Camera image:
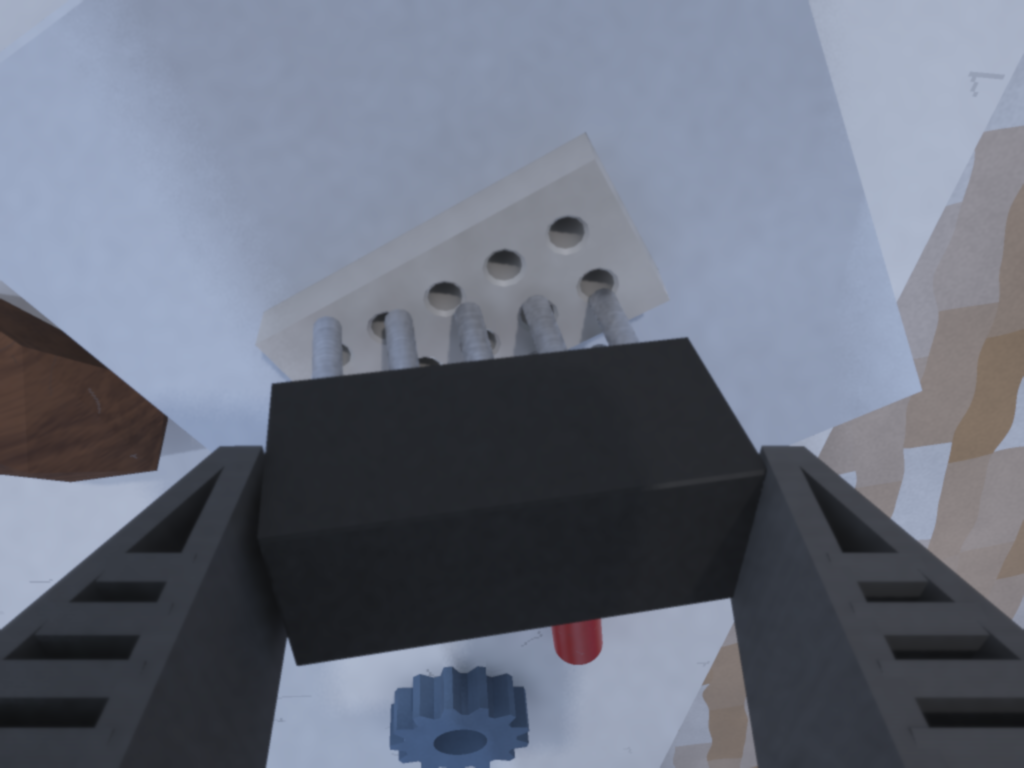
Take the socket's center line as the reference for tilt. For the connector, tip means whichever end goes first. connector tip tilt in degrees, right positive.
-6
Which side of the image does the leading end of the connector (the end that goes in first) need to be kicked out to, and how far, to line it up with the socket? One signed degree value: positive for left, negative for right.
-6°
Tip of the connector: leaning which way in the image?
Left
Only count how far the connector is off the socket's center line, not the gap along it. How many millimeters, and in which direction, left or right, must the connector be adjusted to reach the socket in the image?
0.6 mm, left
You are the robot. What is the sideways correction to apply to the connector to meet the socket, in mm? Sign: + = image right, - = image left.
-0.6 mm
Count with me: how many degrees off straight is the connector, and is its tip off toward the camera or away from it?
3 degrees, away from the camera.
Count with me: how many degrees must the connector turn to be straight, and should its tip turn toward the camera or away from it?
3 degrees, toward the camera.
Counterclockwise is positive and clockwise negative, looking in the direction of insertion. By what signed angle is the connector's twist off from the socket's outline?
-29°
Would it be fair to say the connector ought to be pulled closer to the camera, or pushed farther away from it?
pulled
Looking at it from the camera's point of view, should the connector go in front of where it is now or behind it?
front
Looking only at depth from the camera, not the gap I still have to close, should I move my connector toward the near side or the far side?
Toward the near side.
